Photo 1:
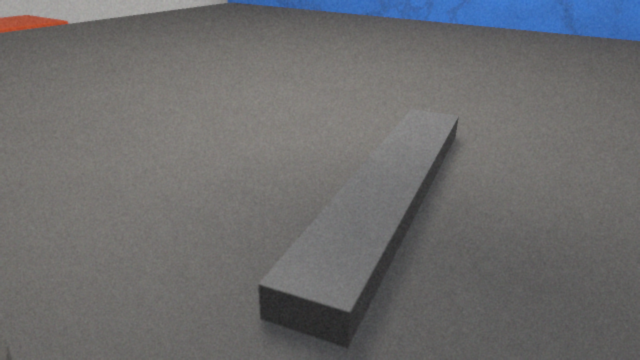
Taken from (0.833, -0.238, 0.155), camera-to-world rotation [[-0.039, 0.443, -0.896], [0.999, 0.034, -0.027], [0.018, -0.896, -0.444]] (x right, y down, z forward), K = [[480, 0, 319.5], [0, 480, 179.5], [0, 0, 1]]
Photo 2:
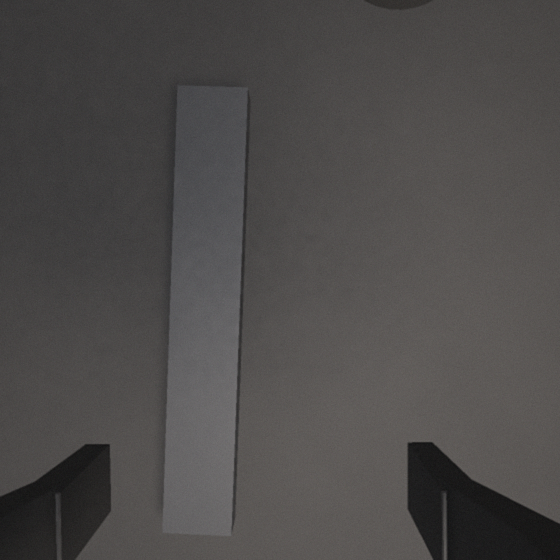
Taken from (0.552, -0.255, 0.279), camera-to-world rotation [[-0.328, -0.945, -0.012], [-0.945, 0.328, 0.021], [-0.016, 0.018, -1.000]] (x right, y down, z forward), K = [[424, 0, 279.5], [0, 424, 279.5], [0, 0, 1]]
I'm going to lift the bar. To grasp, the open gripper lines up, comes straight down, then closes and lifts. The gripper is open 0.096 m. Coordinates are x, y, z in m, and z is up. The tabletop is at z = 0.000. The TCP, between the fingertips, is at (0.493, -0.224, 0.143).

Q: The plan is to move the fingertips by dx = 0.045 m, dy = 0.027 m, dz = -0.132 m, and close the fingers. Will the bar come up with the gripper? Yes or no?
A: Yes
